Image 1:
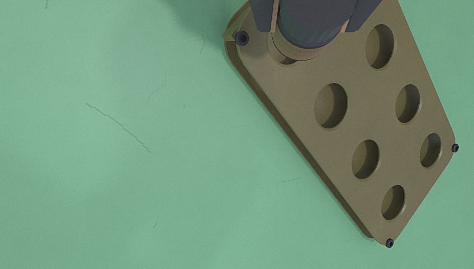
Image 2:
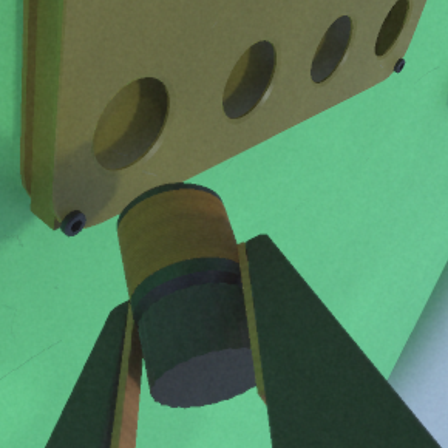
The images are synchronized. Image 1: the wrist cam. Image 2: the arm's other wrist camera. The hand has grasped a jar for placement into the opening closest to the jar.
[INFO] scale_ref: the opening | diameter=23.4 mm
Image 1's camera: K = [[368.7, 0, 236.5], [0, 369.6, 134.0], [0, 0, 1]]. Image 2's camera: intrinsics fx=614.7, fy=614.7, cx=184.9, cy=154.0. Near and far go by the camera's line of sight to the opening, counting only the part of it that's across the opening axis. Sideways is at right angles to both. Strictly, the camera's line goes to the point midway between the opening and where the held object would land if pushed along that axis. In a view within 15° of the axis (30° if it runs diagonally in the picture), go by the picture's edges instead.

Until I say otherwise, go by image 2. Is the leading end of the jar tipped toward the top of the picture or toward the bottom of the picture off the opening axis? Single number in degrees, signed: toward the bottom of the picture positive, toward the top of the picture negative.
-30
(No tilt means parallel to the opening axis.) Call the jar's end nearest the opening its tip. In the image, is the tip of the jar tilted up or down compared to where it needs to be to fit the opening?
up
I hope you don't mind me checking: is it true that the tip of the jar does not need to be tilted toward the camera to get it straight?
No
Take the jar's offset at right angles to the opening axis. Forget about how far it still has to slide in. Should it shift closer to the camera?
No
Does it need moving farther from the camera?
Yes.
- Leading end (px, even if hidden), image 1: x=299, y=33
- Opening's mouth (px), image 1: x=289, y=38
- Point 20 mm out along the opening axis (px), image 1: x=321, y=37
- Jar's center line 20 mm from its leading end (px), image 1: x=309, y=15
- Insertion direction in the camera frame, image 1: [-0.51, -0.20, 0.84]
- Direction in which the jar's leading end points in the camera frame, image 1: [0.00, 0.03, 1.00]
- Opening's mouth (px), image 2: x=135, y=126
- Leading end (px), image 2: x=168, y=212
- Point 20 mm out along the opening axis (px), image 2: x=202, y=169
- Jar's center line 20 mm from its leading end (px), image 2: x=191, y=296
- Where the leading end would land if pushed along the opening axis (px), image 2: x=104, y=166
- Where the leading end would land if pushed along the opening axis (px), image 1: x=269, y=35
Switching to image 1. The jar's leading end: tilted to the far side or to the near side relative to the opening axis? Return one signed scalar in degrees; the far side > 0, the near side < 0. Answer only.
30
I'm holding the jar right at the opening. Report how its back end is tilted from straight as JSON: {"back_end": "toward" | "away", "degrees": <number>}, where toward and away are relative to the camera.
{"back_end": "toward", "degrees": 30}
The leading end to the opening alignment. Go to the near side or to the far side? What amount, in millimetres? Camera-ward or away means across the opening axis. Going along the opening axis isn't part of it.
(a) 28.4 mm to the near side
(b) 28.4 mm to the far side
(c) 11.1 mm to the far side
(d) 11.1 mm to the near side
c
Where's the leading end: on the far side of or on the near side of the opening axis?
Near side
